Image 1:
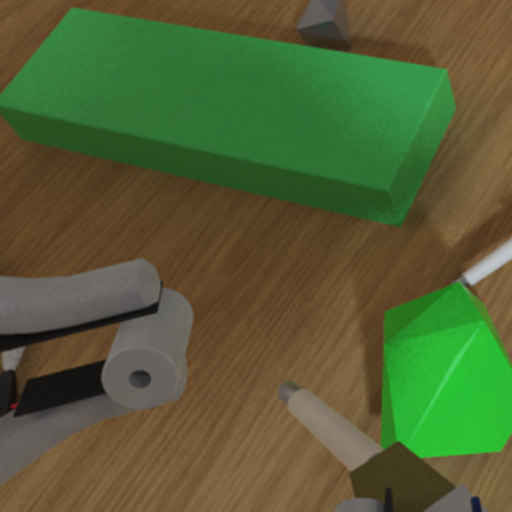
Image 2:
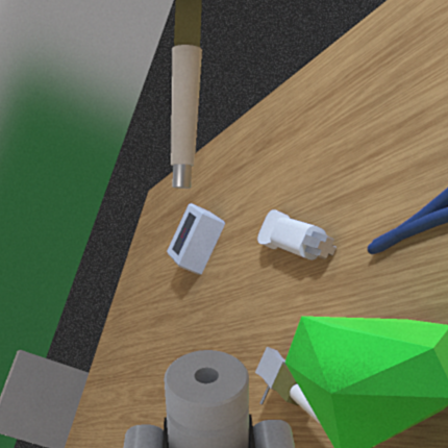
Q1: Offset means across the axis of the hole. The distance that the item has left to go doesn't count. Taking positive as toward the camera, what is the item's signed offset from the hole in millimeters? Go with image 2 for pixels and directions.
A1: -31 mm

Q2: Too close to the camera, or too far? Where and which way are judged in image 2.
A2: Too far.

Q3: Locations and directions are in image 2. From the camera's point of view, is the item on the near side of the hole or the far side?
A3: The far side.

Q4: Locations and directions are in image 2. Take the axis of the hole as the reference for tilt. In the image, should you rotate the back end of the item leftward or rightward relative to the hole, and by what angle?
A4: Leftward, 5°

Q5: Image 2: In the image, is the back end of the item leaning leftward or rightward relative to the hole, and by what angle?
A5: Rightward, 5°

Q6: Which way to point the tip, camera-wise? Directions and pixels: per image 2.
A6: Away from the camera.

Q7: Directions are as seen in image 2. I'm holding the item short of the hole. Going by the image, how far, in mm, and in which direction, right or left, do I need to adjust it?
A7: 3 mm, right

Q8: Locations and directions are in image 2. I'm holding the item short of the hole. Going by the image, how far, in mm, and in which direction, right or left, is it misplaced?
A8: 3 mm, left
